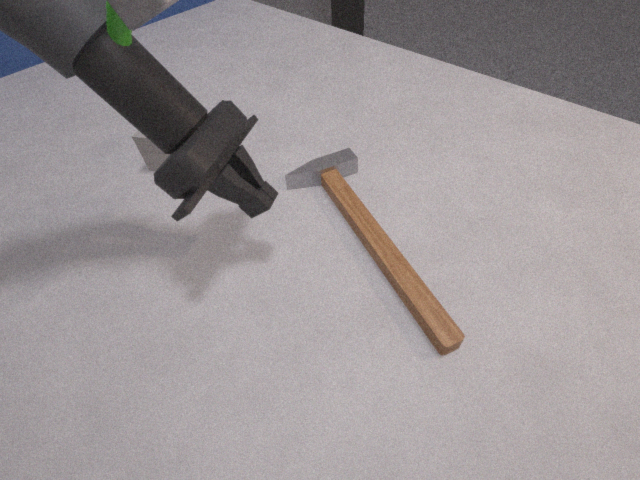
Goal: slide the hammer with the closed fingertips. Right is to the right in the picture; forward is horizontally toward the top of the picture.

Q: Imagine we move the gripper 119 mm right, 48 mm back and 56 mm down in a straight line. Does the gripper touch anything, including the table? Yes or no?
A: Yes
